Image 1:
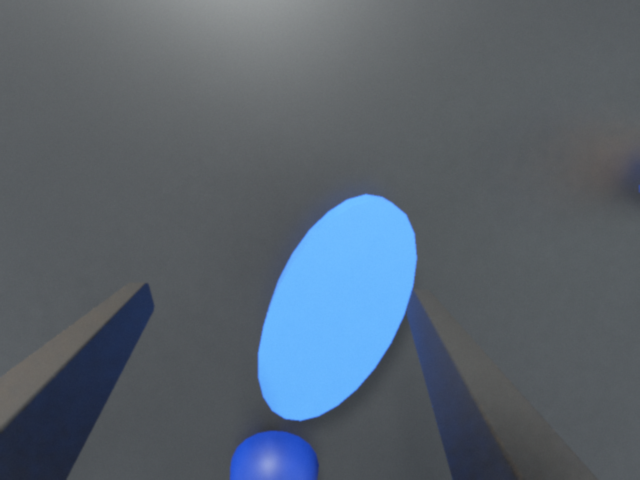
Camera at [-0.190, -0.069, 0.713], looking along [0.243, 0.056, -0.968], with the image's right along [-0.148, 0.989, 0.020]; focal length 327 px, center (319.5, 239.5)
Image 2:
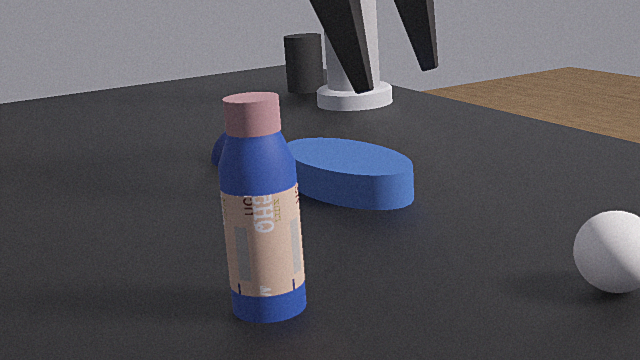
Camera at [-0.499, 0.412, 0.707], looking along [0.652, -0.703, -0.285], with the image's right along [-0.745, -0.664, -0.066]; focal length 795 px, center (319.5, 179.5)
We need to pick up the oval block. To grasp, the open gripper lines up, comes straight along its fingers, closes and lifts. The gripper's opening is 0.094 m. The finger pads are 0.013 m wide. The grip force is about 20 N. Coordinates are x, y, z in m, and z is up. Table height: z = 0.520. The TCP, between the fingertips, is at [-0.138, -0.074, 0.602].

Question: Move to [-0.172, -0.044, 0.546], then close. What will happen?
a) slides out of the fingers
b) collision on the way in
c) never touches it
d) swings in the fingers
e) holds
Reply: a
